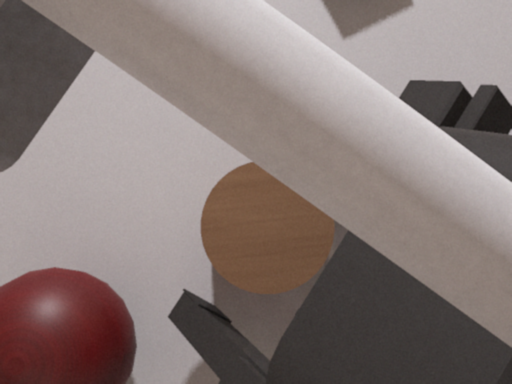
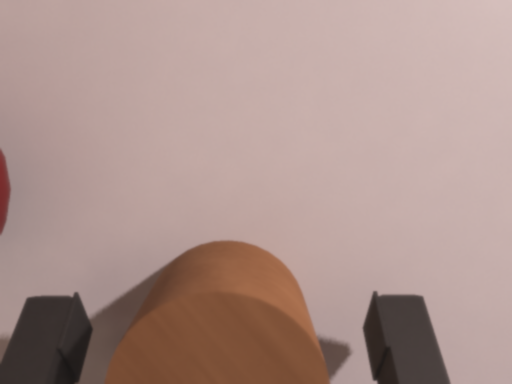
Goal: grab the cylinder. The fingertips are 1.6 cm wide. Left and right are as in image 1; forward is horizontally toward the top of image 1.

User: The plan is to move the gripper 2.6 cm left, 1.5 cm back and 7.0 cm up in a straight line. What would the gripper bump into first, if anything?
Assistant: Nothing
